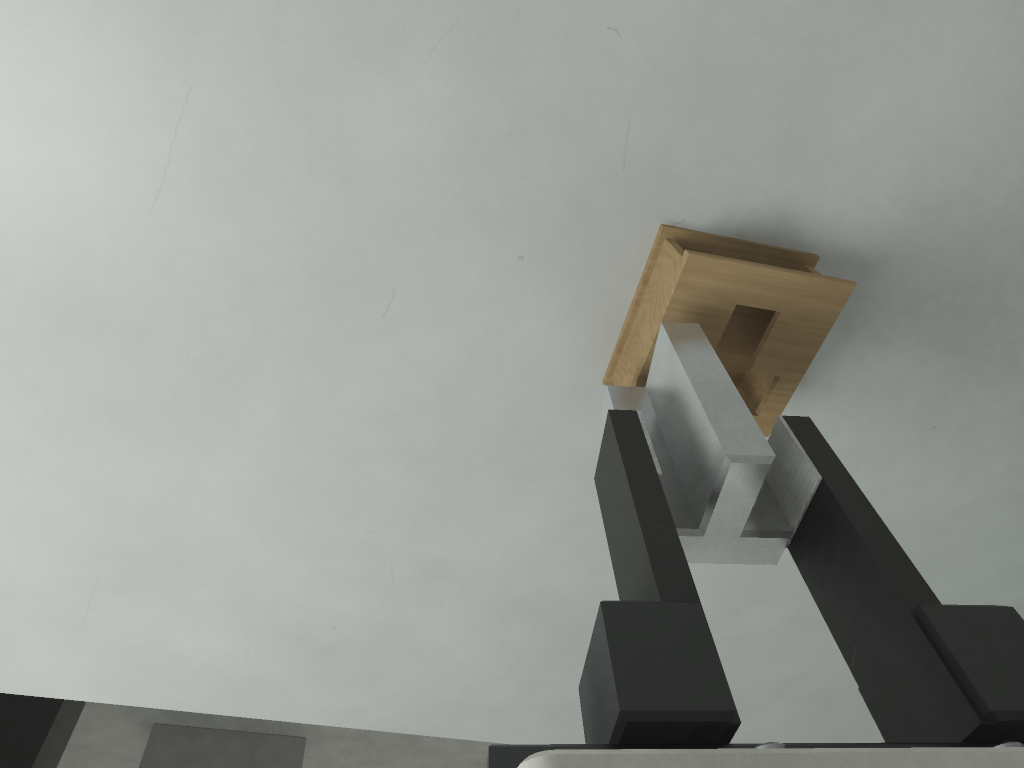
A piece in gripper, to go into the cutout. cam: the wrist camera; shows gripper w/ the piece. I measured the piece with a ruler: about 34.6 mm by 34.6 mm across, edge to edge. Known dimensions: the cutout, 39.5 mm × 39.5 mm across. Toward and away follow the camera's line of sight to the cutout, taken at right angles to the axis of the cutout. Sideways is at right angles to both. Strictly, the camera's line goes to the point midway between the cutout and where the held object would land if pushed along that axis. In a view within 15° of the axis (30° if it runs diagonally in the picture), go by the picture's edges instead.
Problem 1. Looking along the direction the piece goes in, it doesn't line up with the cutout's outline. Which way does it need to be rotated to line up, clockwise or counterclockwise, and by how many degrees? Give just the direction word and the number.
clockwise 9
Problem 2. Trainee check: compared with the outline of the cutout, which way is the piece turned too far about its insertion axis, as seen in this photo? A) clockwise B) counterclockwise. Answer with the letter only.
B
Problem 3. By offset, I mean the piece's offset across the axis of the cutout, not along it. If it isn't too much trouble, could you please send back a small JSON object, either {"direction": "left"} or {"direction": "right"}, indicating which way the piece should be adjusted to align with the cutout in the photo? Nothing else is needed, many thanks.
{"direction": "right"}
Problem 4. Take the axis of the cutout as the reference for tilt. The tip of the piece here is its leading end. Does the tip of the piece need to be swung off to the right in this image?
No.
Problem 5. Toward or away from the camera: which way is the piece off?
Toward the camera
